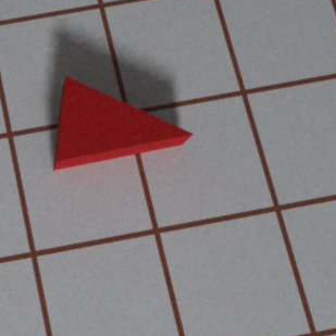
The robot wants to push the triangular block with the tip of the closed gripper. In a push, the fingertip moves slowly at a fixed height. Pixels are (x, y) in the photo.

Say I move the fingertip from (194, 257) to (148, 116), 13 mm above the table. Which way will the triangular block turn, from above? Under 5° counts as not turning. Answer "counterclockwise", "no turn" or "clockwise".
counterclockwise
